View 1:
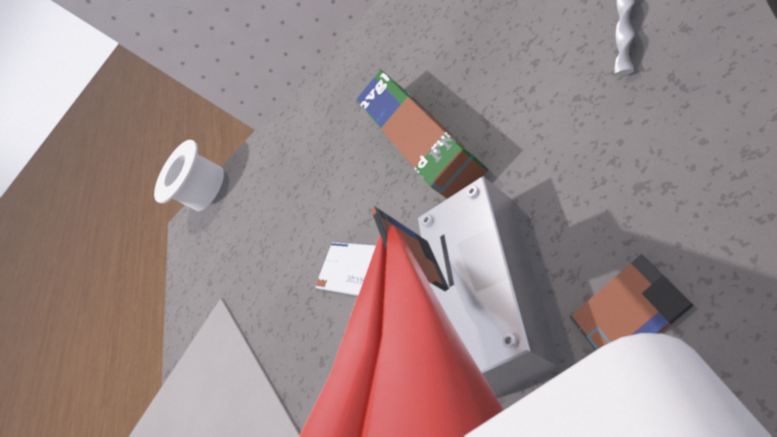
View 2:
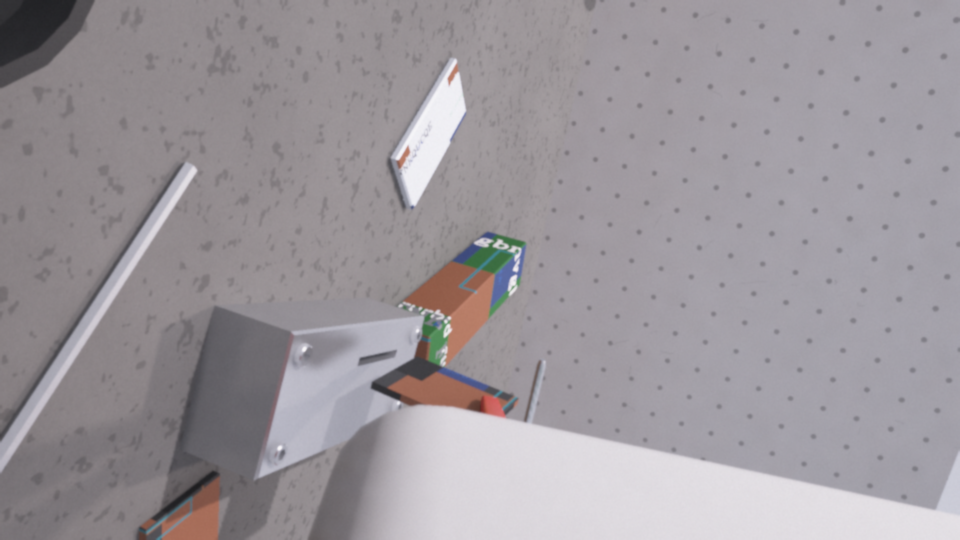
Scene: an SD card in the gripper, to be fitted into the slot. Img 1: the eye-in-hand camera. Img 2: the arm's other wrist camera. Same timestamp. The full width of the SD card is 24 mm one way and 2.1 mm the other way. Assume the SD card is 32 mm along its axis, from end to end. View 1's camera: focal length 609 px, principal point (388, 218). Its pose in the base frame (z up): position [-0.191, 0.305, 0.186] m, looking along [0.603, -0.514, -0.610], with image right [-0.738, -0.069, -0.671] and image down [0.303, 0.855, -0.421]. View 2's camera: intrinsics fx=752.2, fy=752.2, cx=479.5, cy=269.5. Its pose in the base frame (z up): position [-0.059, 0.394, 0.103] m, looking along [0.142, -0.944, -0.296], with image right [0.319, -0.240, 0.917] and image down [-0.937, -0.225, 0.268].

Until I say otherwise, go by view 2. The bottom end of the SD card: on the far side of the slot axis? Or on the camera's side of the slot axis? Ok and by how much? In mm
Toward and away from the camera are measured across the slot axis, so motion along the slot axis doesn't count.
Camera's side, 7 mm

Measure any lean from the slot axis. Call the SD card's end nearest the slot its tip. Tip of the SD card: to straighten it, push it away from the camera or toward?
Toward

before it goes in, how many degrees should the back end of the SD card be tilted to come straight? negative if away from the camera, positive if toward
-2°

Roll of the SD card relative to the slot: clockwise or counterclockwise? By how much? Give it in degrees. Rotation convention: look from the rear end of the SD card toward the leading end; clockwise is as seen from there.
Counterclockwise, 11°

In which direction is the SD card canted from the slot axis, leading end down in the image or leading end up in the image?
Up

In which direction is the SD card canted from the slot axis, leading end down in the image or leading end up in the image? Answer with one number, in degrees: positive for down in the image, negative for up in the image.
-3
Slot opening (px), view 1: (446, 259)
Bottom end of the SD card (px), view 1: (436, 265)
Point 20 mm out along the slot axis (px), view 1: (413, 239)
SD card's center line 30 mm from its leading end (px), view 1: (385, 233)
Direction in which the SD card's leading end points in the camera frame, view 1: [0.63, 0.41, 0.66]
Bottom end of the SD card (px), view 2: (394, 371)
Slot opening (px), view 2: (378, 357)
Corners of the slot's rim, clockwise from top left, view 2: (359, 357), (397, 349), (395, 357), (357, 366)
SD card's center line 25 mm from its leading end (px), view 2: (477, 406)
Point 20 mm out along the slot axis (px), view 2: (442, 379)
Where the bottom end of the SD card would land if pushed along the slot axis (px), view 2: (366, 361)
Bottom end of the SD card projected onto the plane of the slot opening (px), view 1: (450, 274)

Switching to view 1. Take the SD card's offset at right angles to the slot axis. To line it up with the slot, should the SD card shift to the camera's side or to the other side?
the other side

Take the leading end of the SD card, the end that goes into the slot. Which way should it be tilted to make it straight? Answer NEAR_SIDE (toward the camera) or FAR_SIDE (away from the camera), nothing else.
NEAR_SIDE
